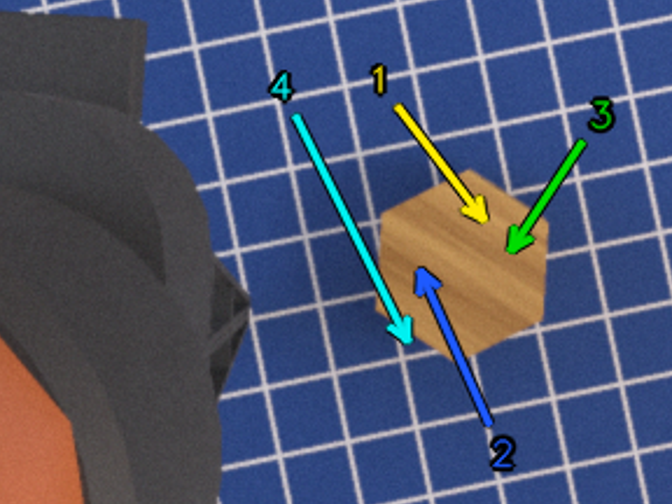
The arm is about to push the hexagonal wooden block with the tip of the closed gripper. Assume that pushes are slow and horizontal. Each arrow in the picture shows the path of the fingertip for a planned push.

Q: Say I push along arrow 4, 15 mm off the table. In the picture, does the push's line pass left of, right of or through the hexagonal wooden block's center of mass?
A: Left of it

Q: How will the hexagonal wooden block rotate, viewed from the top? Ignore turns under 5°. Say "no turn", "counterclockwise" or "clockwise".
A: counterclockwise
